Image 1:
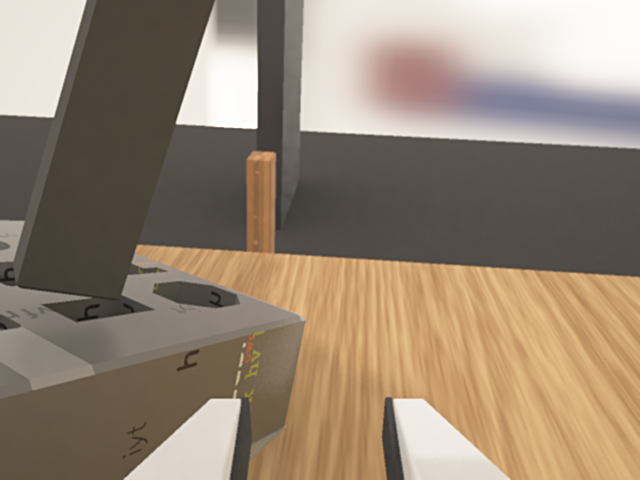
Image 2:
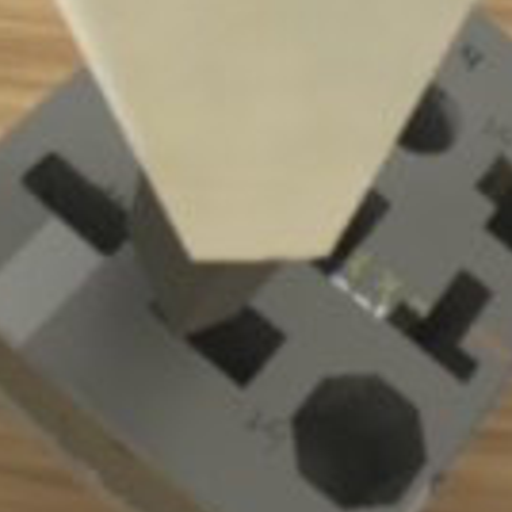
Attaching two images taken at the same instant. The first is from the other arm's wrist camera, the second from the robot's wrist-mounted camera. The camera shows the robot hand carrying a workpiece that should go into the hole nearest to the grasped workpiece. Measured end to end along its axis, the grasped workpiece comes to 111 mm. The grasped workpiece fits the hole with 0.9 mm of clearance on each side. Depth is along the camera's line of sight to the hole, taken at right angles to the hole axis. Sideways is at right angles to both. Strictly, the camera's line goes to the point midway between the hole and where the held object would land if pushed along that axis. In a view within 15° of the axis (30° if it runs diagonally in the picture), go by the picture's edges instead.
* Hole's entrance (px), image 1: (100, 307)
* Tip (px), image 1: (65, 285)
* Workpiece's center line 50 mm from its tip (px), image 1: (119, 104)
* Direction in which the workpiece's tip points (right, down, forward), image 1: [-0.35, 0.92, 0.17]
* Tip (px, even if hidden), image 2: (180, 272)
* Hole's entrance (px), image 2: (217, 322)
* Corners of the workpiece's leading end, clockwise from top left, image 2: (132, 232), (184, 212), (228, 312), (175, 333)
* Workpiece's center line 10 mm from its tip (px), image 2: (185, 261)
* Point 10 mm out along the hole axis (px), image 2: (228, 307)
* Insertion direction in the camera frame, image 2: [-0.24, 0.48, 0.84]
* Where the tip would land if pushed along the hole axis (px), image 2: (173, 284)
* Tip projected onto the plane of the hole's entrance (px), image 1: (61, 312)
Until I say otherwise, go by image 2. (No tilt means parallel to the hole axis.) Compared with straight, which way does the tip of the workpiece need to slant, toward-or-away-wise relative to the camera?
Toward the camera
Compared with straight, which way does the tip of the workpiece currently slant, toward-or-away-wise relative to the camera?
Away from the camera
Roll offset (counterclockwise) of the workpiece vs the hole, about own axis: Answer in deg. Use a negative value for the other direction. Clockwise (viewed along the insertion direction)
-26
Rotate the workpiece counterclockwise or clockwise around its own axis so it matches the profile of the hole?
Counterclockwise
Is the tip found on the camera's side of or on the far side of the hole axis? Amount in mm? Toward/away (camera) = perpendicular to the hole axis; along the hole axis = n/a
Far side, 2 mm
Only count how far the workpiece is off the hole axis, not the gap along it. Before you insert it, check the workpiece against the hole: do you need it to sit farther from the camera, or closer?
Closer
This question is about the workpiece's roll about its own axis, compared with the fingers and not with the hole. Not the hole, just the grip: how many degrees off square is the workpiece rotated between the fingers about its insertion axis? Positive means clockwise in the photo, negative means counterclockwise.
-24°
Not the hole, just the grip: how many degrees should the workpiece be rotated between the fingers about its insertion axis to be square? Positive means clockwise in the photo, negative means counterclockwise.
24°
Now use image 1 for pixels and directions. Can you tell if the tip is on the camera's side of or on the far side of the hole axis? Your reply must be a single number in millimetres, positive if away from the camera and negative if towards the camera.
-7
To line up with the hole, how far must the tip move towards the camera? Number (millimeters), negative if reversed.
-7
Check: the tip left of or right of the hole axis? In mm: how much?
Left, 10 mm
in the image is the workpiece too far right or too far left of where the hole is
too far left
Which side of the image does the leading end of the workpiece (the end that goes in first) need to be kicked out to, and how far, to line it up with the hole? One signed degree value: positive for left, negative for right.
-8°
